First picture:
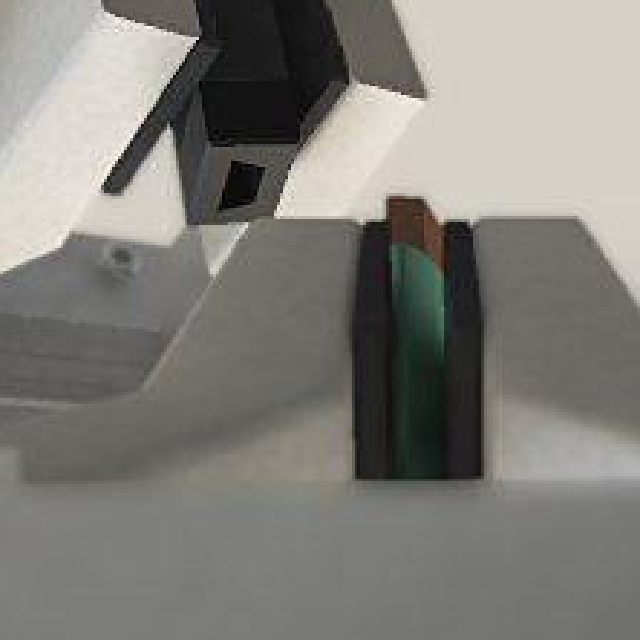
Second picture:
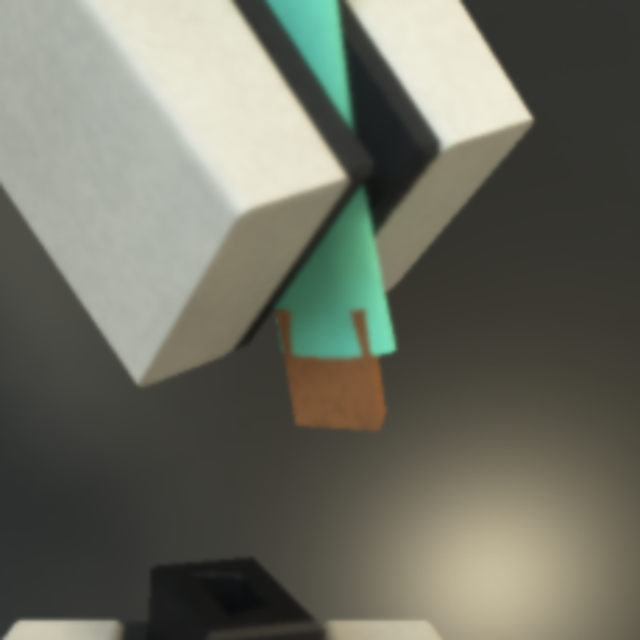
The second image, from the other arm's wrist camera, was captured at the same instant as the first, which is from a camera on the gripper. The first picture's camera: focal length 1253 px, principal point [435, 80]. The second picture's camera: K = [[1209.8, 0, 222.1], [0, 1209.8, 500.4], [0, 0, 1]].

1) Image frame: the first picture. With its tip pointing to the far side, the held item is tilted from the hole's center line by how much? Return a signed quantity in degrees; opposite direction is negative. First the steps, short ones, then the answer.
If it were straight, the held item would be seen about 60° from end-on
It's seen about 56° from end-on
Its tail end leans 60 - 56 = 4° to the near side, so its tip points to the far side
Answer: 4
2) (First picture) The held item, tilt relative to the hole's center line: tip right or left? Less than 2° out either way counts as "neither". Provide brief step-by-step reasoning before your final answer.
Tip at [417, 214]
10 mm back along its center line: [418, 337]
If it were straight, that would be at [451, 336]
The difference has a component of 33.0 px left
At about 14.61 px/mm, that's 33.0 / 14.61 = 2.3 mm
Its tail end leans asin(2.3 / 10) = 13° that way, so its tip points right
Answer: Right
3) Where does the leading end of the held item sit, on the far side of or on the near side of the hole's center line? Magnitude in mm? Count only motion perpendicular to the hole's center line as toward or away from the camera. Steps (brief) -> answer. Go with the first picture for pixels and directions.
The first picture: tip at [417, 214], hole at [242, 186]
The second picture: tip at [347, 421], hole at [233, 591]
Let g be the gap along the axis, d the offset away from the first picture's camera, and s the offset to the right in the first picture
s ≈ 12.4 mm
In the first picture it looks 4.5 mm out along the axis: 0.84 g + 0.55 d - 0.04 s = 4.5
In the second picture it looks 11.6 mm out along the axis: 0.93 g - 0.29 d + 0.24 s = 11.6
Solving: g = 8.2 mm, d = -3.4 mm
Answer: 3.4 mm to the near side
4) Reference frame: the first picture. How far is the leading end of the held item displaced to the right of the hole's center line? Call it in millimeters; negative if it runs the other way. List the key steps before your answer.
Tip at [417, 214], hole at [242, 186]
Gap along the axis ≈ 8.2 mm
Pushed straight in, it lands at [392, 125]
Its miss has a component of 159.9 px right
Scale that way ≈ 12.94 px/mm
Offset = 159.9 / 12.94 = 12.4 mm
Answer: 12.4
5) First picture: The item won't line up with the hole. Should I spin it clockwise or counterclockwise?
Spin it 36° clockwise.
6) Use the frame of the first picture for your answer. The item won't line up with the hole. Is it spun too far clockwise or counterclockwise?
It's spun 36° too far counterclockwise.
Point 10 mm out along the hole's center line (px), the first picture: [263, 298]
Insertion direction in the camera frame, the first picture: [-0.24, -0.77, 0.59]
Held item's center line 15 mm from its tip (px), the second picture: [313, 196]
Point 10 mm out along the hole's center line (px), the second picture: [239, 431]
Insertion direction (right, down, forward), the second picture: [-0.03, 0.95, 0.31]
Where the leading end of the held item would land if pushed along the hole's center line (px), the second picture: [339, 537]
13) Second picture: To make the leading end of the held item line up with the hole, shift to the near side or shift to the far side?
Near side
